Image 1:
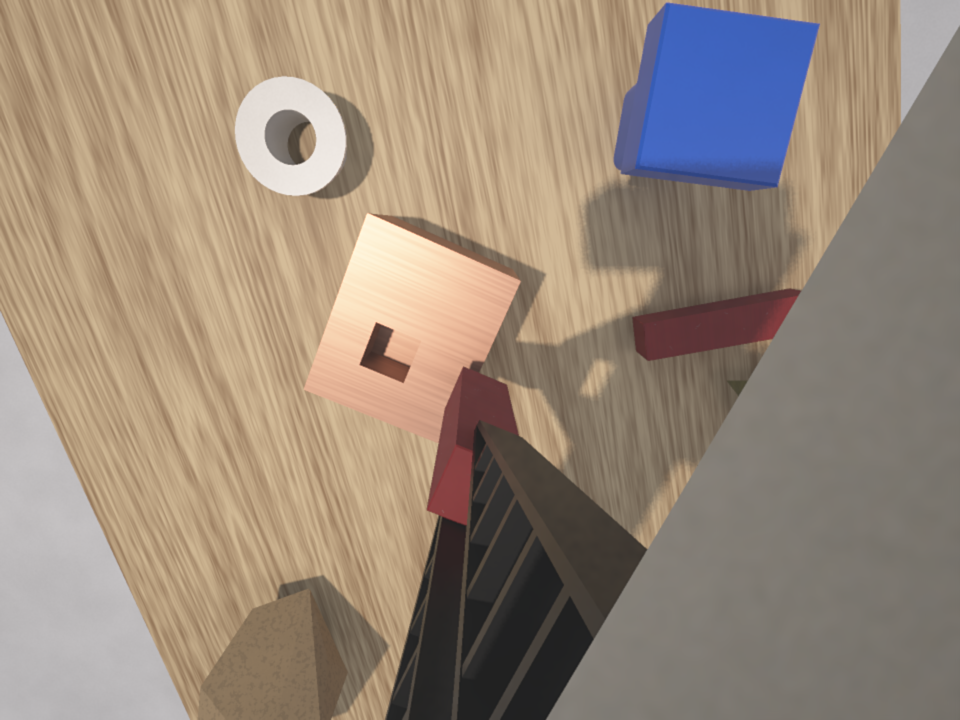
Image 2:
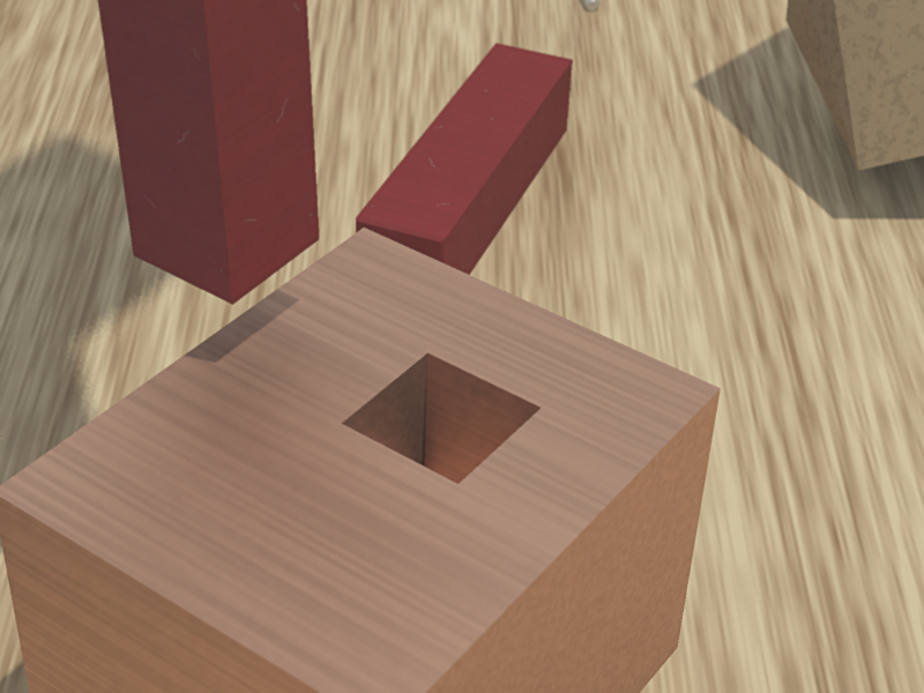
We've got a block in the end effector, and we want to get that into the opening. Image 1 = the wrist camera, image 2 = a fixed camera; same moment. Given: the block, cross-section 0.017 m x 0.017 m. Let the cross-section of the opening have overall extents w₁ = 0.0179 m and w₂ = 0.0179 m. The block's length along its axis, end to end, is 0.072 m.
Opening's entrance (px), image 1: (389, 353)
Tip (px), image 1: (475, 396)
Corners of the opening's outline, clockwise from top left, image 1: (375, 321), (421, 340), (403, 383), (359, 365)
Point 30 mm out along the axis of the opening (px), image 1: (373, 376)
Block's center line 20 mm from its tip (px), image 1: (475, 414)
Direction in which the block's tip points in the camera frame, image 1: [-0.01, -0.22, 0.97]
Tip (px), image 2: (227, 249)
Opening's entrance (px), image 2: (442, 415)
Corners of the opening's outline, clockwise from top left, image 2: (341, 423), (427, 352), (541, 407), (458, 484)
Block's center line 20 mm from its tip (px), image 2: (214, 118)
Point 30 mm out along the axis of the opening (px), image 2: (449, 215)
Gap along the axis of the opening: 10 mm
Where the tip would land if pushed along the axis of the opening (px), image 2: (231, 313)
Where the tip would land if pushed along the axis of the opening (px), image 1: (476, 387)

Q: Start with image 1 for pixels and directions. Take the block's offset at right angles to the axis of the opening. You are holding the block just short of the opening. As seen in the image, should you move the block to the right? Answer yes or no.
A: No

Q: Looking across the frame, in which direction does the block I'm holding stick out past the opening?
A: To the right.

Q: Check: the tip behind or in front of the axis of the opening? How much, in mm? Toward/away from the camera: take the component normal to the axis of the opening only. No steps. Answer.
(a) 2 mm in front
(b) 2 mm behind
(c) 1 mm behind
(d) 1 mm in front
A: b

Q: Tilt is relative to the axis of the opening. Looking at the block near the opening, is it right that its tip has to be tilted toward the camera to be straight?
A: Yes

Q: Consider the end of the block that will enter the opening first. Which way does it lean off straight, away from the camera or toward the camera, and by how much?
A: Away from the camera, 2°
